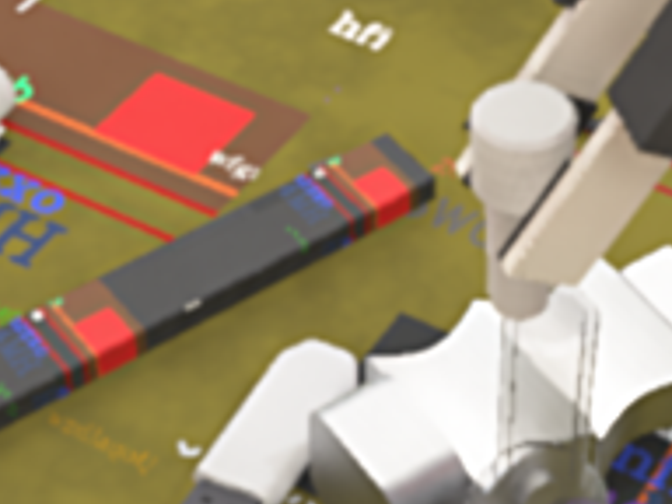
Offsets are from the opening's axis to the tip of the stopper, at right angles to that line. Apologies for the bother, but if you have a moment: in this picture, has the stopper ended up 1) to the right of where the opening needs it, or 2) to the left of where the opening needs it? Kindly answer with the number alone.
2
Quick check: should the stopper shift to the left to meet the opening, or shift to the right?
It should shift to the right.
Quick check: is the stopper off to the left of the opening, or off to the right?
It's off to the left.
